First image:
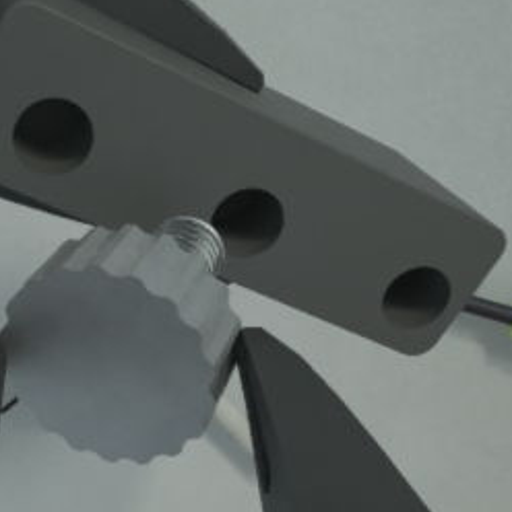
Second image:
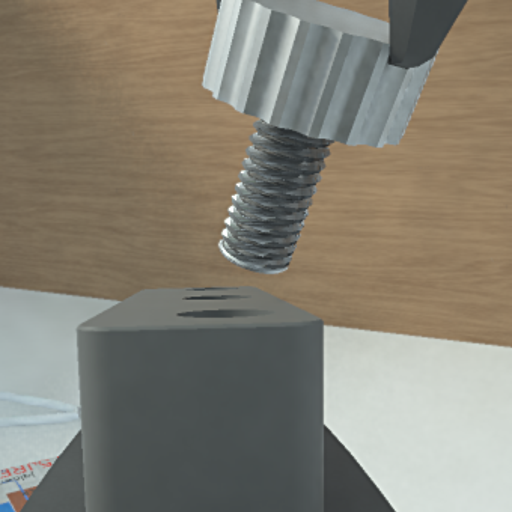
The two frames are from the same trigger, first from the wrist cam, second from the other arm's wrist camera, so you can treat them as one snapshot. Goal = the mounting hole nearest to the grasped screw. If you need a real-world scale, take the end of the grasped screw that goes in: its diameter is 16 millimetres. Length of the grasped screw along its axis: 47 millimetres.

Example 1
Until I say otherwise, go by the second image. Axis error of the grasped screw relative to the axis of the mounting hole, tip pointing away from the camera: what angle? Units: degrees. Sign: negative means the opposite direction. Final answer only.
26
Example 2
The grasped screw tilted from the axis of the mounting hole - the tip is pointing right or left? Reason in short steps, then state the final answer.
Tip at (253, 256)
30 mm back along its center line: (299, 114)
If it were straight, that would be at (251, 108)
The difference has a component of 43.5 px right
At about 5.14 px/mm, that's 43.5 / 5.14 = 8.5 mm
Its tail end leans asin(8.5 / 30) = 16° that way, so its tip points left
Answer: Left
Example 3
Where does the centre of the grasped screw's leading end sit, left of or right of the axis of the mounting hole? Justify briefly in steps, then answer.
Tip at (253, 256), mounting hole at (217, 297)
Gap along the axis ≈ 9.2 mm
Pushed straight in, it lands at (254, 299)
Its miss has a component of 36.9 px right
Scale that way ≈ 4.48 px/mm
Offset = 36.9 / 4.48 = 8.2 mm
Answer: Right
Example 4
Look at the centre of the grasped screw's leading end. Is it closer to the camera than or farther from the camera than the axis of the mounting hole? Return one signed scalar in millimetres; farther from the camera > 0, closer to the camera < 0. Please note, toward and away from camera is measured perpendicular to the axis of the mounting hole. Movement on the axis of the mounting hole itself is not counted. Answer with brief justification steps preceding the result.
The second image: tip at (253, 256), mounting hole at (217, 297)
The first image: tip at (188, 248), mounting hole at (247, 223)
Let g be the gap along the axis, d the offset away from the second image's camera, and s the offset to the right in the second image
s ≈ 8.2 mm
In the second image it looks 8.5 mm out along the axis: 1.0 g + 0.06 d = 8.5
In the first image it looks -2.7 mm out along the axis: 0.48 g + 0.8 d + 0.35 s = -2.7
Solving: g = 9.3 mm, d = -12.5 mm
Answer: -12.5
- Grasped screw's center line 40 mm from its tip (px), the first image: (118, 347)
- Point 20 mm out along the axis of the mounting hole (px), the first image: (276, 263)
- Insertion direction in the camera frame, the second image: [0.03, 0.99, 0.15]
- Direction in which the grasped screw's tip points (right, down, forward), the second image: [-0.22, 0.79, 0.56]
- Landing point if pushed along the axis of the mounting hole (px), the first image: (178, 231)
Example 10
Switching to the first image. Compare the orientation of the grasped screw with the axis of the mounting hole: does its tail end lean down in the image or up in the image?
Down
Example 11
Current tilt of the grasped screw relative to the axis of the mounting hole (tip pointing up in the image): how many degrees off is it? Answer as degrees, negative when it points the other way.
2
